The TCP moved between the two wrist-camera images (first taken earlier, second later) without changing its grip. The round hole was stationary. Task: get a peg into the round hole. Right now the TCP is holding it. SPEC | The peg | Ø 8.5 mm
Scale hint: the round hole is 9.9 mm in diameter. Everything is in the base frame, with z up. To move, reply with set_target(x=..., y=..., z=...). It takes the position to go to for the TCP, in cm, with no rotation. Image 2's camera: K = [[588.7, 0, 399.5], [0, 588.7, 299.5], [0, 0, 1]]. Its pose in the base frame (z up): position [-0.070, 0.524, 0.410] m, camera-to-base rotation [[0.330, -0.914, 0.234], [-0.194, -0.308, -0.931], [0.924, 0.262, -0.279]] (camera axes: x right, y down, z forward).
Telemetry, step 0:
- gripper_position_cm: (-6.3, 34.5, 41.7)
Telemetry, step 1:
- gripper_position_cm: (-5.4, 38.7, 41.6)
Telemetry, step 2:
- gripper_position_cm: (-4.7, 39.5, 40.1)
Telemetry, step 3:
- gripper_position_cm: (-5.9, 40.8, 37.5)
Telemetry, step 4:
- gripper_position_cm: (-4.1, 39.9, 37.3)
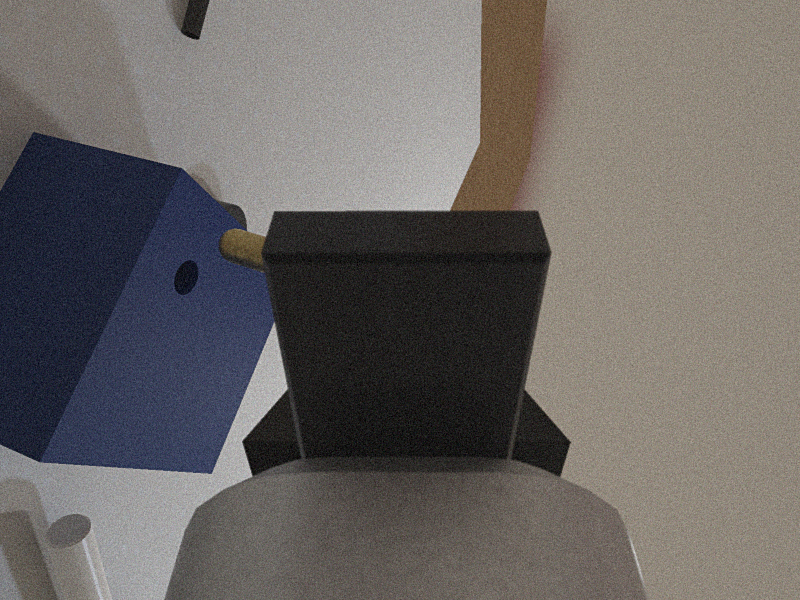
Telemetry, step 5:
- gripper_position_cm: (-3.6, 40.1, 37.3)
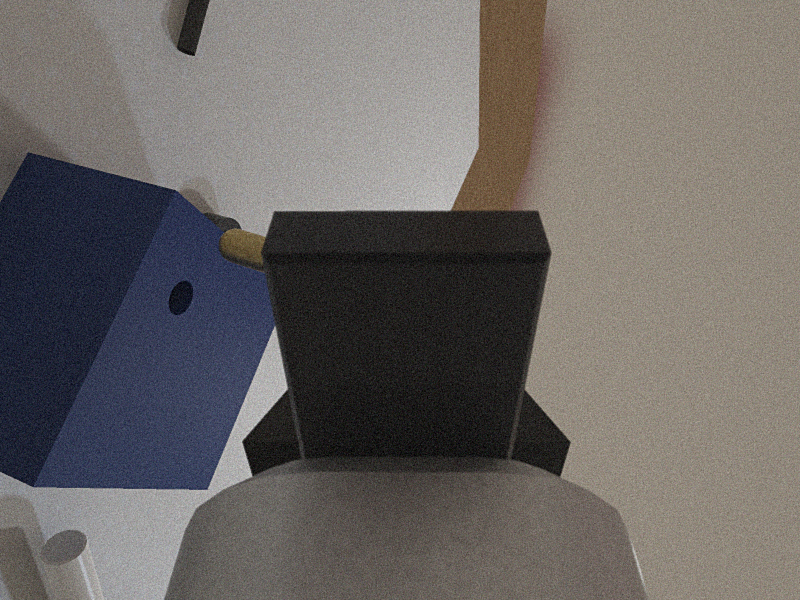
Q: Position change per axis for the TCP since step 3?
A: (2.3, -0.7, -0.2)
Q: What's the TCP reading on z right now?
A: 37.3
